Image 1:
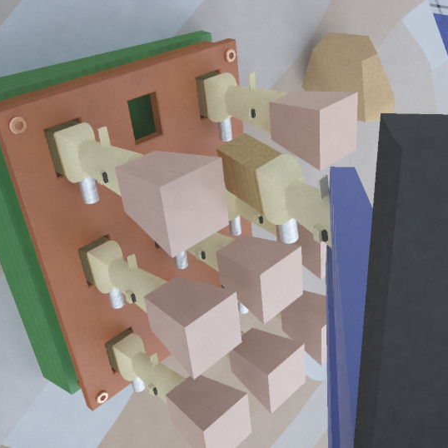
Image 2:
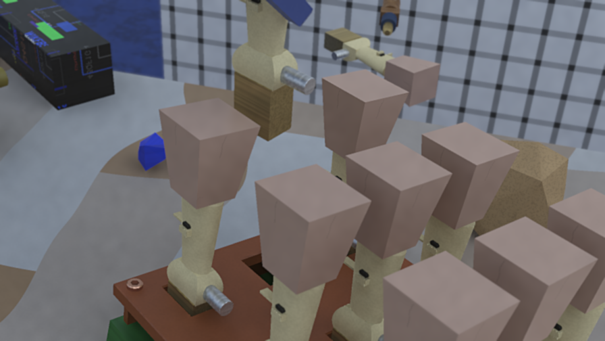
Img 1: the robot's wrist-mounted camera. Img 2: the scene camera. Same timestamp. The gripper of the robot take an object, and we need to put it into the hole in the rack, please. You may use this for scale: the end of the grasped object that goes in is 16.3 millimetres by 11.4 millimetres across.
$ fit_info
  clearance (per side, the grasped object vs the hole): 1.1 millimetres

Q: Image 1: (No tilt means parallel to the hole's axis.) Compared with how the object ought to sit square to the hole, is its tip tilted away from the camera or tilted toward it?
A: Away from the camera
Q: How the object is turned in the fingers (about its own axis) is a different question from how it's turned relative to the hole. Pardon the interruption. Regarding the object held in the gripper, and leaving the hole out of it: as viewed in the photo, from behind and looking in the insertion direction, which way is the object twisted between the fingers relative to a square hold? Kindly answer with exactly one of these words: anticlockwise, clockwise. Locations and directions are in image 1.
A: anticlockwise
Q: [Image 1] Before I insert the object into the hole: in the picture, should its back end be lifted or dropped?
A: Lifted
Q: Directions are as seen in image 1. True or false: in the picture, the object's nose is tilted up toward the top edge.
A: True
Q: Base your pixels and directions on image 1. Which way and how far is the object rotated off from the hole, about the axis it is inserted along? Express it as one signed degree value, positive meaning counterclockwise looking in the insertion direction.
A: +10°
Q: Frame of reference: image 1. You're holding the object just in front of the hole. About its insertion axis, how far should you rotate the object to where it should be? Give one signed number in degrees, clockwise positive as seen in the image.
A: +10°
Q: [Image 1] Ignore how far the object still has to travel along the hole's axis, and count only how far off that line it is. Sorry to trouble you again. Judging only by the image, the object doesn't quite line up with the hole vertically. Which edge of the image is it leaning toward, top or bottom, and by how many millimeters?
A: Bottom, 3.5 mm
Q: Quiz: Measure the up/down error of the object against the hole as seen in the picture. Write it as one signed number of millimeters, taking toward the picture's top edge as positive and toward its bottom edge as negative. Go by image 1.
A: -3.5 mm
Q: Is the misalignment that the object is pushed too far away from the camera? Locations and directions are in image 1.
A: No
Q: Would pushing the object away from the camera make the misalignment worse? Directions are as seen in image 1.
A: No
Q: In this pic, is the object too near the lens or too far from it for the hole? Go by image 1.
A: Too near
